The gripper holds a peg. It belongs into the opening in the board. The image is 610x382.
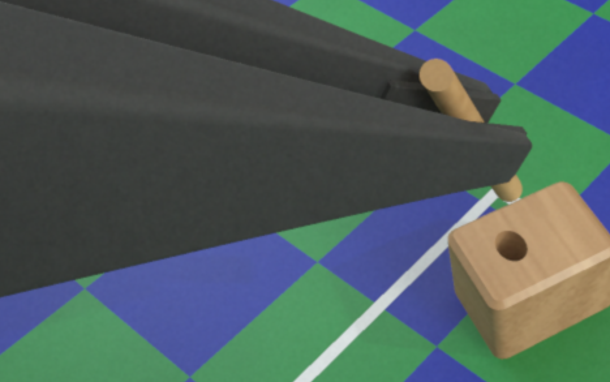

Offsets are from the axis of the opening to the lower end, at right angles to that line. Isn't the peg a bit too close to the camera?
Yes

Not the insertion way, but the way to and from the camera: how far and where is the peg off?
0.8 mm too close to the camera

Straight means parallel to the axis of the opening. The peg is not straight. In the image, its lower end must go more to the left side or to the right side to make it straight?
left

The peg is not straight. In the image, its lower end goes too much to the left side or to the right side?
right

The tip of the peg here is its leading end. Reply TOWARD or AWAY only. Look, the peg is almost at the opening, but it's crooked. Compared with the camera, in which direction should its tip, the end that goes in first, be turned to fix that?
TOWARD

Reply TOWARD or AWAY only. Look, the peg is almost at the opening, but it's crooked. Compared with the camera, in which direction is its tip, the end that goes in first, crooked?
AWAY

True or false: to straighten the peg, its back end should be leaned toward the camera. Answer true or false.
false
